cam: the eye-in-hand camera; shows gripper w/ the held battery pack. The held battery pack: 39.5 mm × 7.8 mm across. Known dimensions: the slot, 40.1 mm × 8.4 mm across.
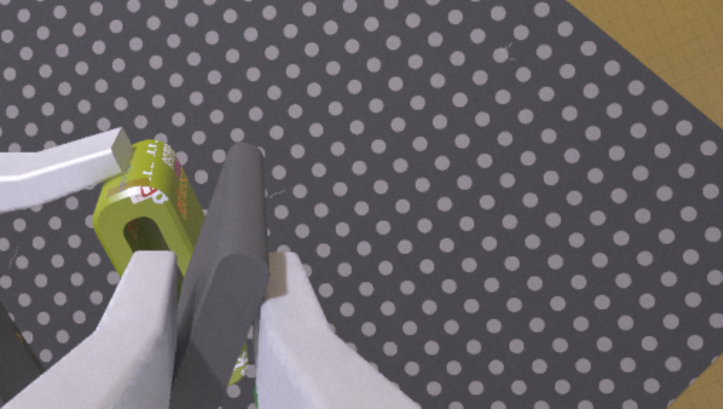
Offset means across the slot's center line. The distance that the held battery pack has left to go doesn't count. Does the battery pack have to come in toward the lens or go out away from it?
out
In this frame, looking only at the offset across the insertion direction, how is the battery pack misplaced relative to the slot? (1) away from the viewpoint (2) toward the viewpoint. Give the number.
2
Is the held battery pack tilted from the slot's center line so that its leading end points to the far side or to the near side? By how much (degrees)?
far side, 2 deg
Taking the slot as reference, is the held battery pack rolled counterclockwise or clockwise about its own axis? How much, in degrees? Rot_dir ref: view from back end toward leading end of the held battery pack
clockwise, 41 deg
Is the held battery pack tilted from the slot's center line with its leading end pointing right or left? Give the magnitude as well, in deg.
right, 4 deg
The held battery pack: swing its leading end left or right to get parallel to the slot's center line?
left
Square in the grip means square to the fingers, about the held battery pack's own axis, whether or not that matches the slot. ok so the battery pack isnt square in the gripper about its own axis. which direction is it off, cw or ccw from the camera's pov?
cw
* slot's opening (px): (169, 286)
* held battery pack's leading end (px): (221, 223)
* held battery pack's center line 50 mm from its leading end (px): (207, 357)
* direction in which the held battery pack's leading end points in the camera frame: [-0.02, -0.32, 0.95]
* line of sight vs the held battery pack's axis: 24 deg
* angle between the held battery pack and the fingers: 3 deg
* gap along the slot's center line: 9.1 mm
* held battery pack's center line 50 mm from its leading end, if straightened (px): (231, 368)
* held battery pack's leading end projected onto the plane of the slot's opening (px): (220, 206)
